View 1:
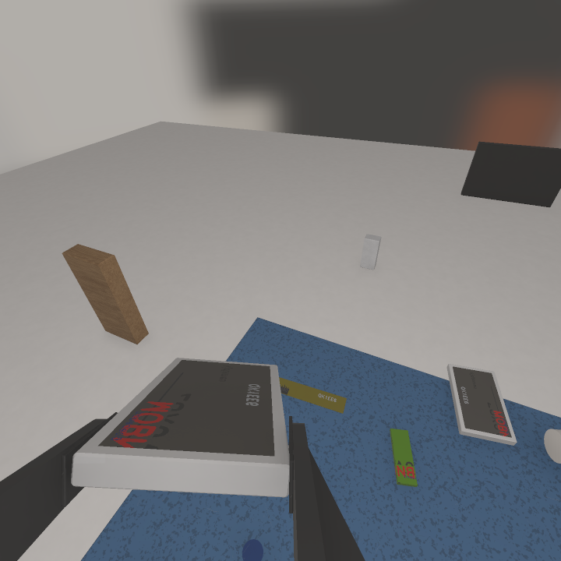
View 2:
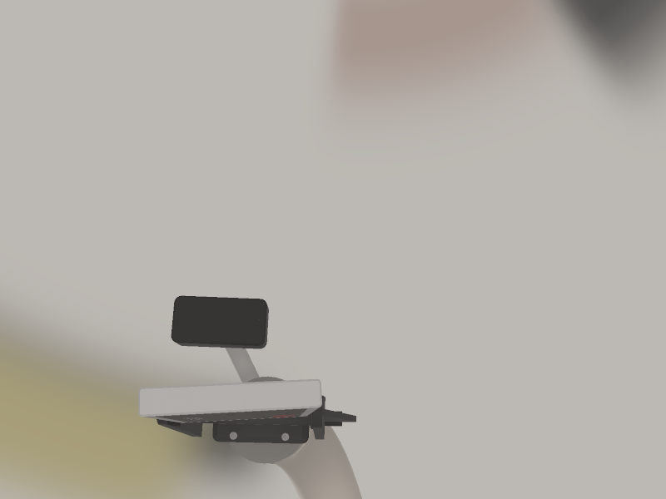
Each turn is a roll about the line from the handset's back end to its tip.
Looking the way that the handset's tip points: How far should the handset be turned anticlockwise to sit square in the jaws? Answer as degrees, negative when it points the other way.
4.3

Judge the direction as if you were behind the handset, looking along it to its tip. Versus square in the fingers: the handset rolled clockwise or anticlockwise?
clockwise

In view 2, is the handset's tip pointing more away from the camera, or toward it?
toward

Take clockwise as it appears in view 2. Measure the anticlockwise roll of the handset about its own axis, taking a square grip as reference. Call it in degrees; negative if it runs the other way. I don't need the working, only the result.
4.3

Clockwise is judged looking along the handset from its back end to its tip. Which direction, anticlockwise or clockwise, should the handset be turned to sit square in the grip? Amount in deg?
anticlockwise, 4.3 degrees
